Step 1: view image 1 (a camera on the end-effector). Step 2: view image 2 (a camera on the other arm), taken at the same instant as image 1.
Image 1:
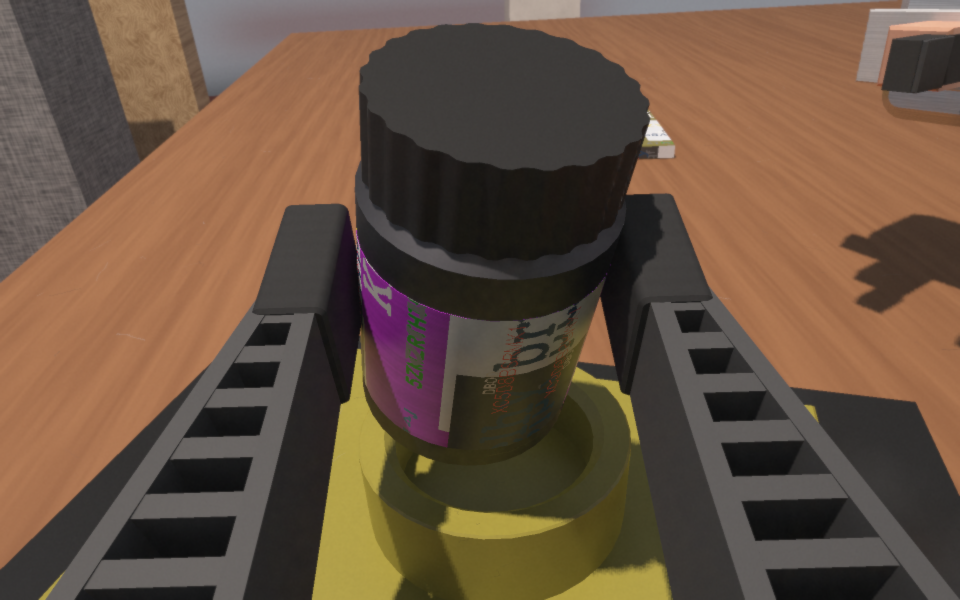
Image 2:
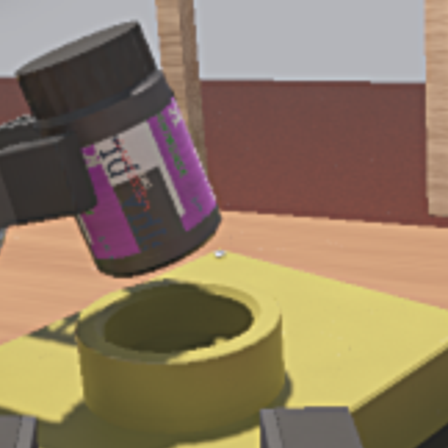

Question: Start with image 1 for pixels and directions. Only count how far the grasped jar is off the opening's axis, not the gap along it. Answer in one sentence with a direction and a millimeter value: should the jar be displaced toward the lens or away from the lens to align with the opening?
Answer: It should be displaced 6.0 mm away from the lens.
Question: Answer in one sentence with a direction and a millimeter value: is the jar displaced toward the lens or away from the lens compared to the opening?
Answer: It is displaced 6.0 mm toward the lens.
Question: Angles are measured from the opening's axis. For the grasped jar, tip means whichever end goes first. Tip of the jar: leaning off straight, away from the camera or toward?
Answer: Away
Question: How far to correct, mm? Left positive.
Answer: -5.0 mm
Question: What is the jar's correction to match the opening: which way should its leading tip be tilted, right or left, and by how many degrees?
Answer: Right, 8 degrees
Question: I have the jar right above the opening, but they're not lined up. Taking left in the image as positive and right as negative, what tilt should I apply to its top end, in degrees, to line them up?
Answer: 8°
